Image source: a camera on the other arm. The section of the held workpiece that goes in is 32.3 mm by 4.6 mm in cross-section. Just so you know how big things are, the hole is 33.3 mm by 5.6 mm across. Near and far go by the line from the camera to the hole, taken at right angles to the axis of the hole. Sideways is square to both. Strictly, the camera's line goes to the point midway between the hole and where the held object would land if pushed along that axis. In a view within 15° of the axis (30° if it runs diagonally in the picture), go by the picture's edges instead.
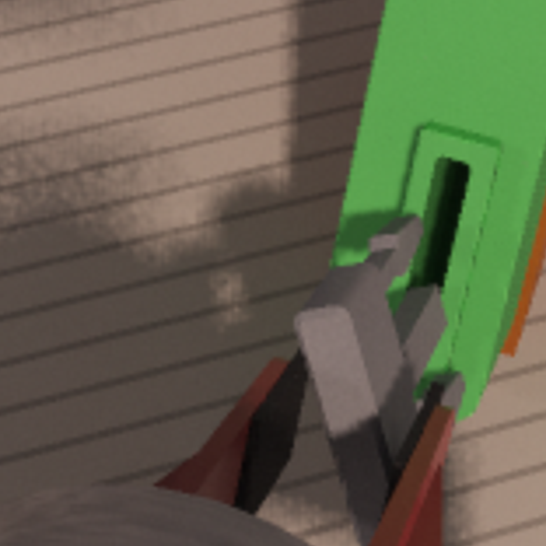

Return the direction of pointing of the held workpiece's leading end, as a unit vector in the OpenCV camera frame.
[0.23, -0.32, 0.92]
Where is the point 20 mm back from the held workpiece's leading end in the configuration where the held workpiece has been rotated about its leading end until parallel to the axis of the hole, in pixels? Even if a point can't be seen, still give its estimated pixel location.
[400, 357]
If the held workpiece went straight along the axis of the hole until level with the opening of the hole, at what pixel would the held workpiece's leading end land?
[432, 299]
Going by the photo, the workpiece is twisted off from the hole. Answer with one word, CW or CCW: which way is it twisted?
CCW
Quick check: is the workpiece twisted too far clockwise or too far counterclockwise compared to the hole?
counterclockwise
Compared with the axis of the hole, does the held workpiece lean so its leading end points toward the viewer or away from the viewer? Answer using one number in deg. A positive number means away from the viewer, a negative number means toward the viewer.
0
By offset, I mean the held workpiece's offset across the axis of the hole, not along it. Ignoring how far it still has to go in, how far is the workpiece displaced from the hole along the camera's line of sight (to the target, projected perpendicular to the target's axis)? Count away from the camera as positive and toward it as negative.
+5.5 mm
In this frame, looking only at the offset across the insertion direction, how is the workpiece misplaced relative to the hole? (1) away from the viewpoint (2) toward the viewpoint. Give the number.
1
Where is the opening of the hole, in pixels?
[431, 260]
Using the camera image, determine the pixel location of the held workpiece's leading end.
[429, 305]
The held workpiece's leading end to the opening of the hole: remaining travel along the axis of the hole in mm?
2.6 mm
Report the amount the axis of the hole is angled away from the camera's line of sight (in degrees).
23
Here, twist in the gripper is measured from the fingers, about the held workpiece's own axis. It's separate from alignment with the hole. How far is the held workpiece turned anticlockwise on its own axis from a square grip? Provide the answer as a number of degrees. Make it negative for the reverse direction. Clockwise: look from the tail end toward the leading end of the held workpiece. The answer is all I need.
+27
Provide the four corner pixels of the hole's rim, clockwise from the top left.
[436, 154], [472, 164], [425, 361], [391, 351]
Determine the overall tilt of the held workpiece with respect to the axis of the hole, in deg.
0
